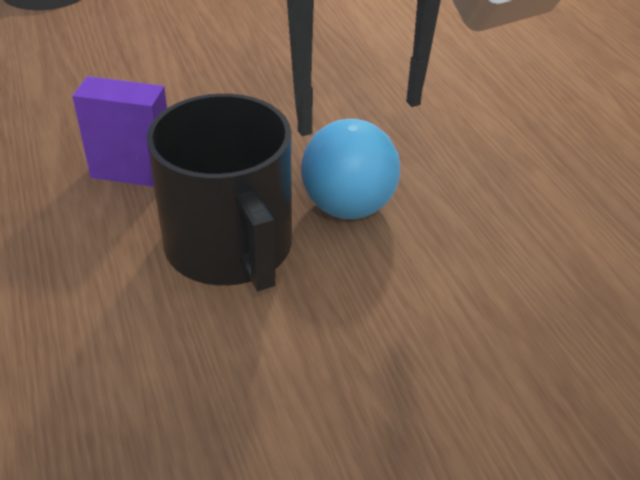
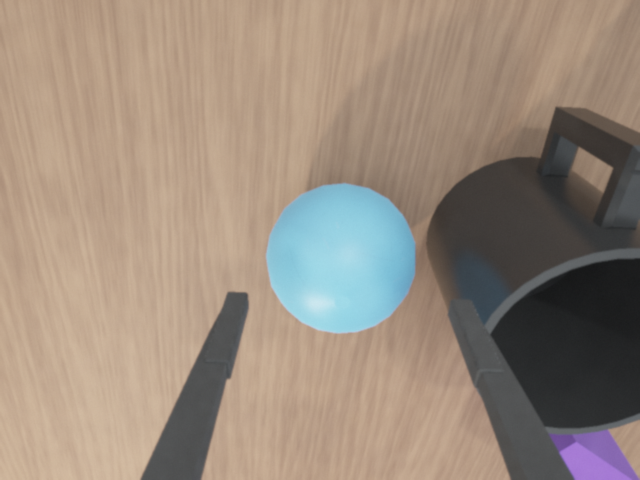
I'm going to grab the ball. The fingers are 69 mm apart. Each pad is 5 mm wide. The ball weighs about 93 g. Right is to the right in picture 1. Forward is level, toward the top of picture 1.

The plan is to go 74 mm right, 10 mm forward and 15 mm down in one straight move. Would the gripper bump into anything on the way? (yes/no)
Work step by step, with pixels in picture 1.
Path of the gripper's tip: [360, 117] to [473, 130]
Height above the table: 82 mm to 67 mm
Nothing is in the way.
Answer: no
